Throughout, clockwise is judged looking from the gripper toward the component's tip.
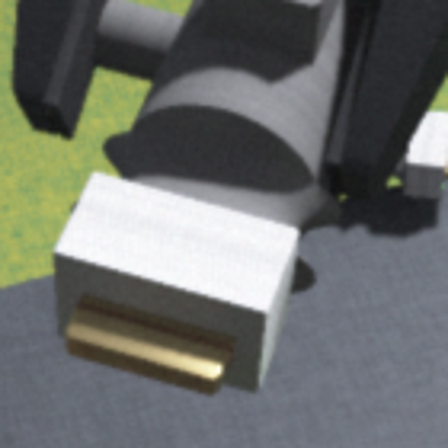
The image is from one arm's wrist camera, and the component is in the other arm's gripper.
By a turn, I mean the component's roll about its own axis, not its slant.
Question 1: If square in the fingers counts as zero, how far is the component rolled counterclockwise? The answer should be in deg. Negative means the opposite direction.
+5
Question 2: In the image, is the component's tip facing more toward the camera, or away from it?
Toward
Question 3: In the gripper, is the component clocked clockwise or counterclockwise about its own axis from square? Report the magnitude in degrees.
5° counterclockwise
